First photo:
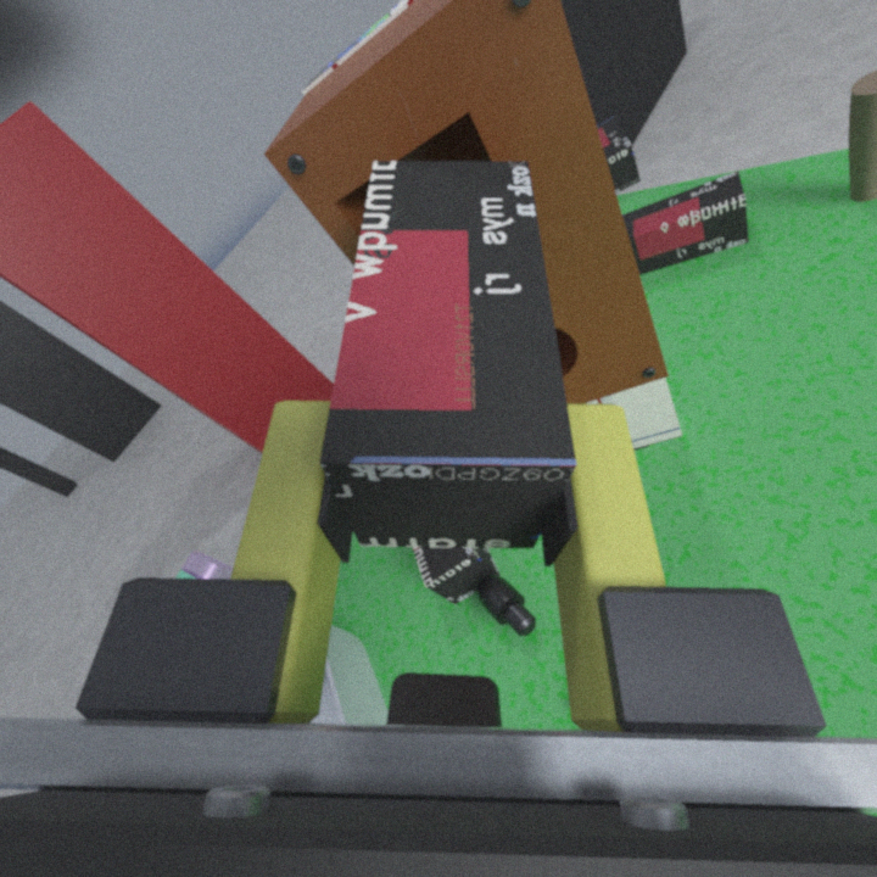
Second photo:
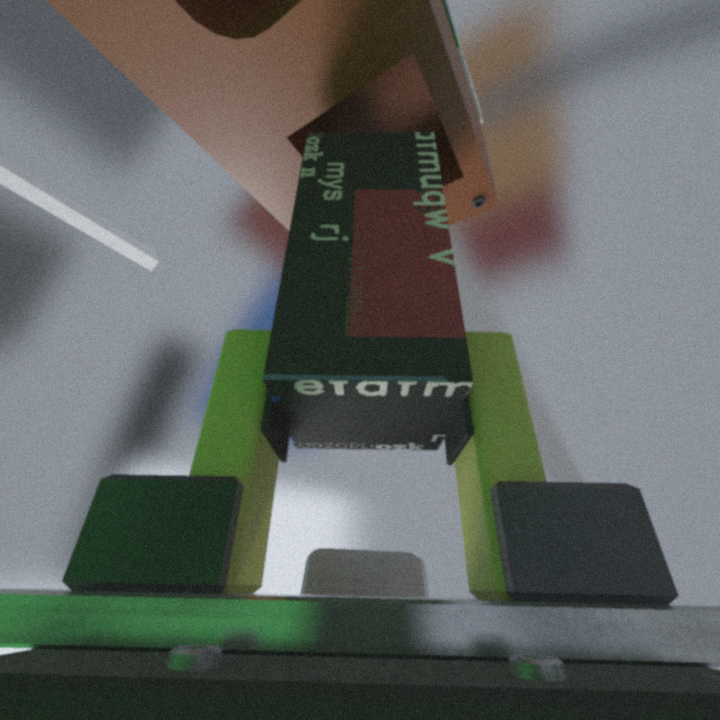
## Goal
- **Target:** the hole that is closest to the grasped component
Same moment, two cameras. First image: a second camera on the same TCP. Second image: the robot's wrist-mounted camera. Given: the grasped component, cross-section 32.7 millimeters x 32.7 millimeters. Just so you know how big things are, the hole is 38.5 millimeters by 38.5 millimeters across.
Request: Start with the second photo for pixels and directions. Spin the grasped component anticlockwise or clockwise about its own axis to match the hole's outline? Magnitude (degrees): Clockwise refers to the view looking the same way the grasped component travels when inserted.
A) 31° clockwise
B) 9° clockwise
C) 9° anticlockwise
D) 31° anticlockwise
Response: D
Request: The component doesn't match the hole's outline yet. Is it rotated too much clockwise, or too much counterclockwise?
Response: It's rotated too much clockwise.
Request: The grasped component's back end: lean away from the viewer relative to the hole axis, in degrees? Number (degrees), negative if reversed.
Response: -6
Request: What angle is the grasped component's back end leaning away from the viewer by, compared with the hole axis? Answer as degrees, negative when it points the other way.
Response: -6
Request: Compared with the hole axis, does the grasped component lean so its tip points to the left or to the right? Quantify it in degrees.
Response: 1° right
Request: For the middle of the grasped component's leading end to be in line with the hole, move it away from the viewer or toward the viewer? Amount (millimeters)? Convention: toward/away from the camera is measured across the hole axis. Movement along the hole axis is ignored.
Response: 4.0 mm toward
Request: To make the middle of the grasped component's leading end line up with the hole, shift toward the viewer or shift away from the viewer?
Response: Toward
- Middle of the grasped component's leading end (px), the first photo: [450, 231]
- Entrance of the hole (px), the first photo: [438, 231]
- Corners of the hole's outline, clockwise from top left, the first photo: [333, 203], [469, 111], [536, 256], [417, 314]
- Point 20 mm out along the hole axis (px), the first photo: [435, 274]
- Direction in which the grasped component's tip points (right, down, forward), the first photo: [0.02, -0.85, 0.53]
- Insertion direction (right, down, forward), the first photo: [0.04, -0.79, 0.62]
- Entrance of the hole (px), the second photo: [379, 158]
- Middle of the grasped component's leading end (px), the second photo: [369, 190]
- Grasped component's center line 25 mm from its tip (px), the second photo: [368, 249]
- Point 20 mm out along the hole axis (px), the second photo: [381, 207]
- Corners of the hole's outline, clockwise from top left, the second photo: [286, 137], [412, 52], [464, 176], [358, 226]
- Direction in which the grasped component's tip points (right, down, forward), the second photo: [0.02, -0.85, 0.53]
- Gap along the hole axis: 8.3 mm
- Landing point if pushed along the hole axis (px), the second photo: [369, 171]
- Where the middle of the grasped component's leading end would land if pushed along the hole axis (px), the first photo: [450, 215]
